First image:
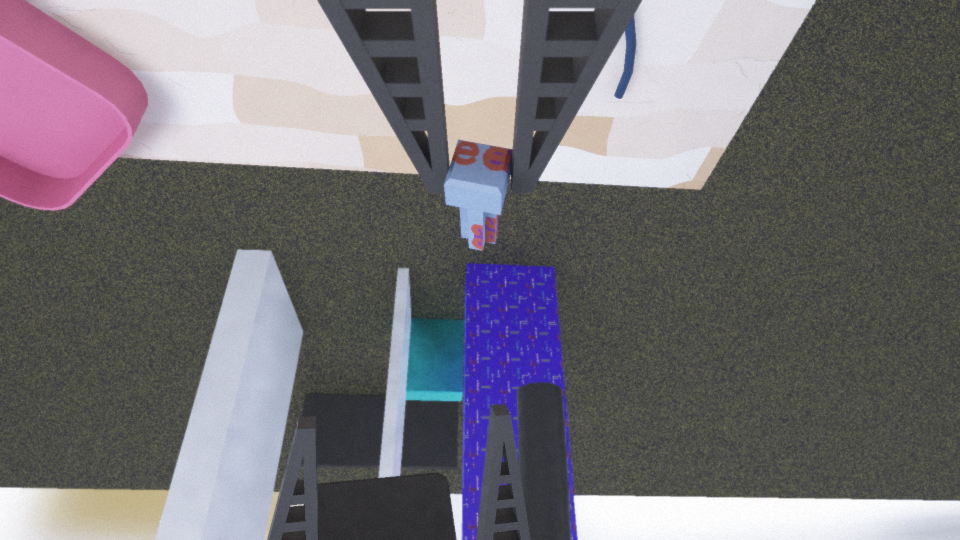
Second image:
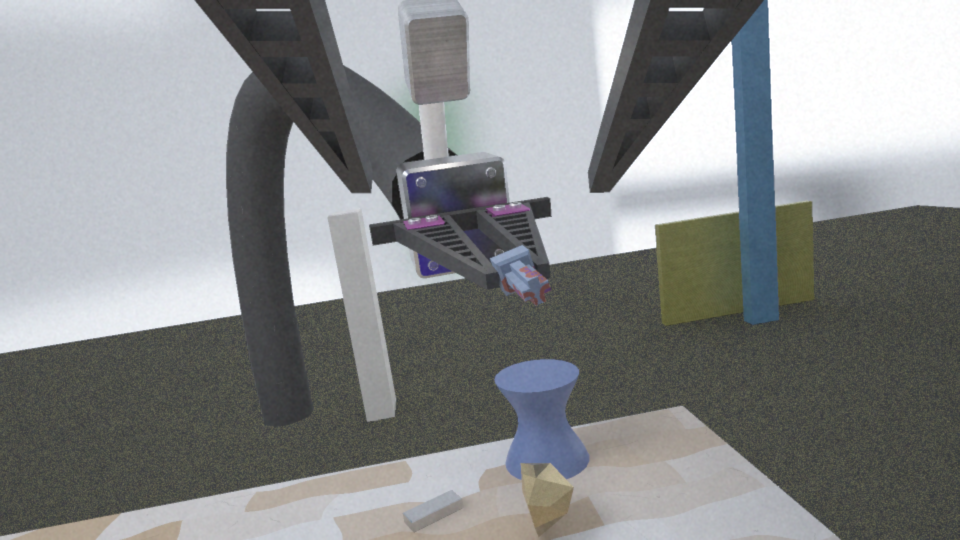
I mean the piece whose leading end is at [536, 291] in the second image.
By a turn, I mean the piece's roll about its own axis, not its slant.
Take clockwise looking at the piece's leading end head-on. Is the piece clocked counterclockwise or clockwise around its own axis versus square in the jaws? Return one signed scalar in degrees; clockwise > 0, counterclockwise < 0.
-13.0
